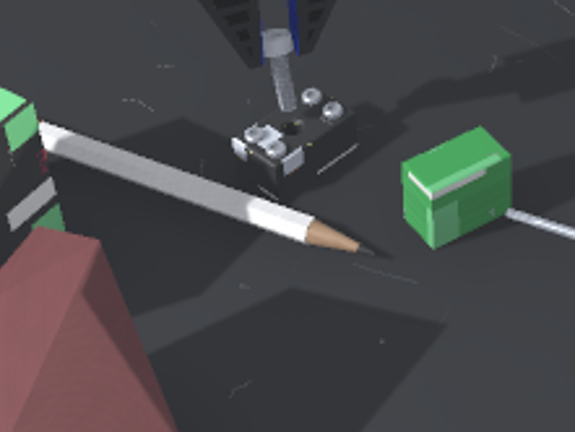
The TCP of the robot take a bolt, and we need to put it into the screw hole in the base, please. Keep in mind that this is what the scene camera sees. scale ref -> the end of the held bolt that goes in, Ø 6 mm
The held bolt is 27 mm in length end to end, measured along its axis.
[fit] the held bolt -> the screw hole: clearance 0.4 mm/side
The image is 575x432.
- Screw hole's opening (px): (292, 127)
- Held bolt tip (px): (288, 108)
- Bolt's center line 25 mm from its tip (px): (274, 38)
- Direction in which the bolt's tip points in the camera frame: [0.14, 0.91, 0.39]
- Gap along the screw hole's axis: 6.3 mm
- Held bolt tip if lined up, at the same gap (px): (291, 113)
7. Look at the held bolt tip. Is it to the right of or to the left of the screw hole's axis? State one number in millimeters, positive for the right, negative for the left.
-0.8
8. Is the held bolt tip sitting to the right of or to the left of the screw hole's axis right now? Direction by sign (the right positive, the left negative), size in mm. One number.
-0.8
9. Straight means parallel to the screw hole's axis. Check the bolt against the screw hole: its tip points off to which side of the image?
Right
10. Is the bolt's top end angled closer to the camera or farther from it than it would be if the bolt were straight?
It's angled farther from the camera.
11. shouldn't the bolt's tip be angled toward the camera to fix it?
no
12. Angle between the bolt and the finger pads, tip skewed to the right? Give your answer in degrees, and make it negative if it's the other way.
-0.5
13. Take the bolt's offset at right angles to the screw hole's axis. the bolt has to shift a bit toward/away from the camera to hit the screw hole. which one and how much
toward, 2.8 mm
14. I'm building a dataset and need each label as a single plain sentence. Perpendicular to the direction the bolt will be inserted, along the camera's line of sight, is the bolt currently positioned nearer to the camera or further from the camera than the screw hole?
It is positioned further from the camera.
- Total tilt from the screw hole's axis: 21.0°
